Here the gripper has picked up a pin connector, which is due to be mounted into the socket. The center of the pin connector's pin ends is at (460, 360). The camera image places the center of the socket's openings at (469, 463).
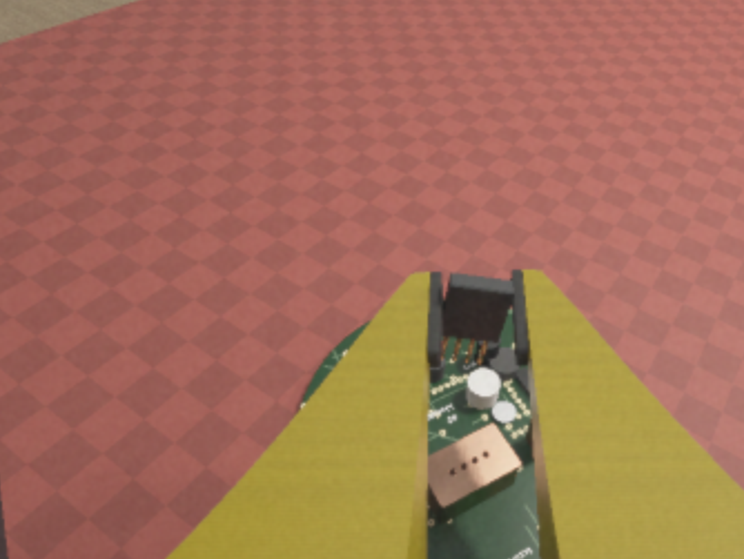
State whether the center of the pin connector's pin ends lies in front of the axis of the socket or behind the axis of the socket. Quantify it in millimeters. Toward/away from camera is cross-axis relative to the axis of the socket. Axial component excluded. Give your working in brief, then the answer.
Leading end at (460, 360), socket at (469, 463)
Gap along the axis ≈ 15.3 mm
Pushed straight in, it lands at (455, 402)
Its miss has a component of 58.6 px away from the viewer
Scale that way ≈ 4.33 px/mm
Offset = 58.6 / 4.33 = 13.5 mm
=> 13.5 mm behind
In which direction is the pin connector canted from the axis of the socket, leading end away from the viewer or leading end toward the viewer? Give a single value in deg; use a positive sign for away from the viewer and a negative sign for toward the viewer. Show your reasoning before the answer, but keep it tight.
If it were straight, the pin connector would be seen about 36° from end-on
It's seen about 41° from end-on
Its top leans 41 - 36 = 5° away from the viewer, so its leading end points toward the viewer
=> -5
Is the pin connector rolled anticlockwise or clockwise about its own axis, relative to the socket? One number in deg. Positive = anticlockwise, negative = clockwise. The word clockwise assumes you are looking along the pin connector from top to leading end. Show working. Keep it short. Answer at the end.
Across its leading end, its midline runs from (438, 357) to (481, 362)
Matched to the socket, that would run from (441, 366) to (478, 353)
So it's rolled about 30° clockwise
=> -30
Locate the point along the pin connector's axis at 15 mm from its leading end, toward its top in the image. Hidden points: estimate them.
(475, 306)
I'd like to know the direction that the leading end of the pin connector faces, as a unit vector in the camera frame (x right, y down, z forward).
[-0.20, 0.72, 0.67]
